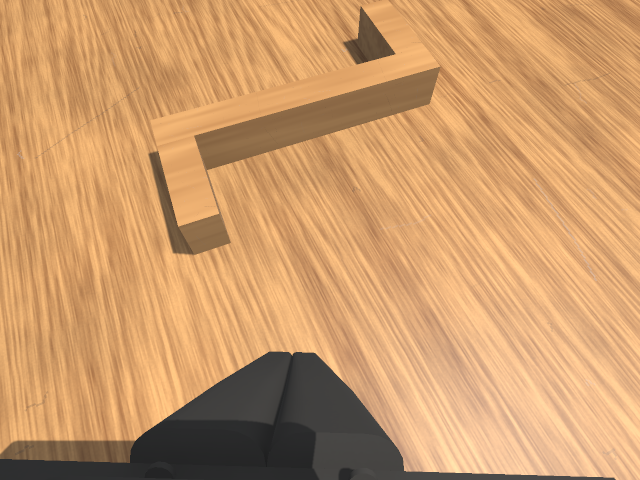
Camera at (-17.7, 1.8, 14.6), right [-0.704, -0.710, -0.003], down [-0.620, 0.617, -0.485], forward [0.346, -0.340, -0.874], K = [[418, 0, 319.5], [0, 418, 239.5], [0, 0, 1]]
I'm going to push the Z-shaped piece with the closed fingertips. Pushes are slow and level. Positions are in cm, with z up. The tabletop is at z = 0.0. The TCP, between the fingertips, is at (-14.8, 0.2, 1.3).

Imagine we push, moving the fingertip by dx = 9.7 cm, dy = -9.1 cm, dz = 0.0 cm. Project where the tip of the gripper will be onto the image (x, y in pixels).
(293, 71)

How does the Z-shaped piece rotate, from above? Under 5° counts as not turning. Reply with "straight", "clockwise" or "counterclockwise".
clockwise

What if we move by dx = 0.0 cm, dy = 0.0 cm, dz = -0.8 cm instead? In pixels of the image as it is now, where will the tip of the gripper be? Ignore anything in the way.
(293, 363)

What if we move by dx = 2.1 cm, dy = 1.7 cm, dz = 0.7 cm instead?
(201, 342)
